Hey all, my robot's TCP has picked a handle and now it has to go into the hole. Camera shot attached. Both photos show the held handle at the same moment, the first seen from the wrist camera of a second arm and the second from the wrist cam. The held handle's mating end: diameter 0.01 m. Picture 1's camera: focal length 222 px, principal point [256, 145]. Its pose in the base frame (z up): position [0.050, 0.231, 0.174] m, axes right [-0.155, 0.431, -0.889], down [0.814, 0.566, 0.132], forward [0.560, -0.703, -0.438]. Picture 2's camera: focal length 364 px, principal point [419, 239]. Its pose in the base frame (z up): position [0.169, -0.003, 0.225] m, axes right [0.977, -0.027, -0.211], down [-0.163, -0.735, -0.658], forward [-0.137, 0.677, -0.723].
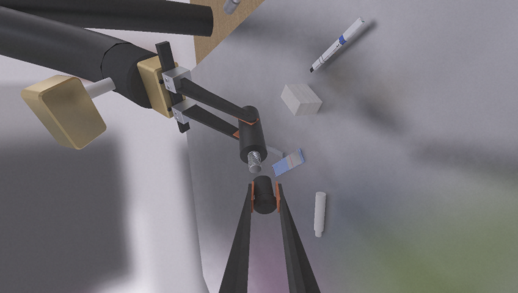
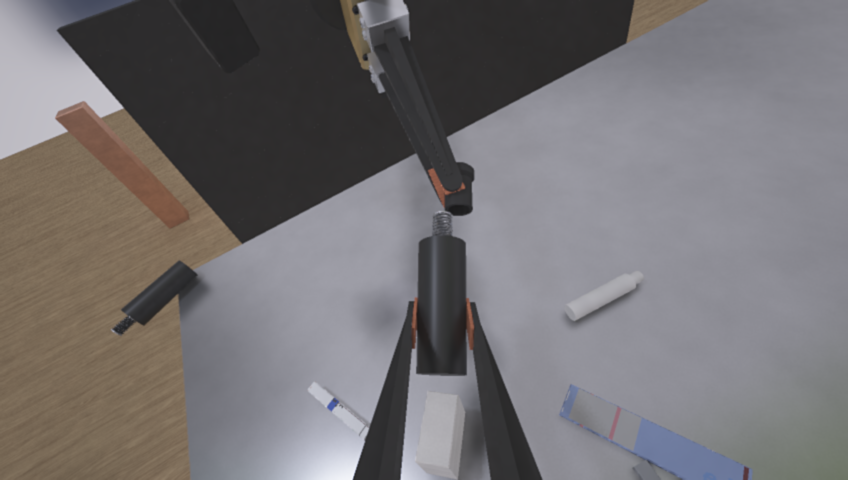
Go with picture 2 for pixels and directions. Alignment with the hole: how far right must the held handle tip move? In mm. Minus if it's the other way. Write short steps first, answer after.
Tip at [442, 215], hole at [458, 210]
Gap along the axis ≈ 5.3 mm
Pushed straight in, it lands at [442, 205]
Its miss has a component of 16.3 px left
Scale that way ≈ 2.04 px/mm
Offset = 16.3 / 2.04 = 8.0 mm
So: 8.0
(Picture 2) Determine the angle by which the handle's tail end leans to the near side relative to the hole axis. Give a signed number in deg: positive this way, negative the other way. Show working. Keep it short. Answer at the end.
If it were straight, the handle would be seen about 64° from end-on
It's seen about 63° from end-on
Its tail end leans 64 - 63 = 1° to the near side, so its tip points to the far side
So: 1
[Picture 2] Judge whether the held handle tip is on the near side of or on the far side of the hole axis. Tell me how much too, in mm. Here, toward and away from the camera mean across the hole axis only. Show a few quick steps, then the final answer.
Picture 2: tip at [442, 215], hole at [458, 210]
Picture 1: tip at [255, 169], hole at [261, 181]
Let g be the gap along the axis, d the offset away from picture 2's camera, and s the offset to the right in picture 2
s ≈ -8.0 mm
In picture 2 it looks 2.4 mm out along the axis: 0.89 g + 0.46 d + 0.01 s = 2.4
In picture 1 it looks -3.4 mm across the axis (right is positive): 0.99 d - 0.17 s = -3.4
Solving: g = 5.3 mm, d = -4.8 mm
So: near side, 4.8 mm
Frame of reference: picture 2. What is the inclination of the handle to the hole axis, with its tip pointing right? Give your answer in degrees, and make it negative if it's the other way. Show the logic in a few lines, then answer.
Tip at [442, 215]
50 mm back along its center line: [441, 320]
If it were straight, that would be at [442, 320]
The difference has a component of 0.6 px left
At about 2.34 px/mm, that's 0.6 / 2.34 = 0.3 mm
Its tail end leans asin(0.3 / 50) = 0° that way
So: 0
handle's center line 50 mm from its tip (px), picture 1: [250, 128]
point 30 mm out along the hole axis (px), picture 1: [257, 153]
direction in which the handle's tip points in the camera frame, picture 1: [0.10, 0.68, -0.73]
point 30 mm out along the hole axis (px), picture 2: [459, 267]
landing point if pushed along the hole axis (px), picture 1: [256, 174]
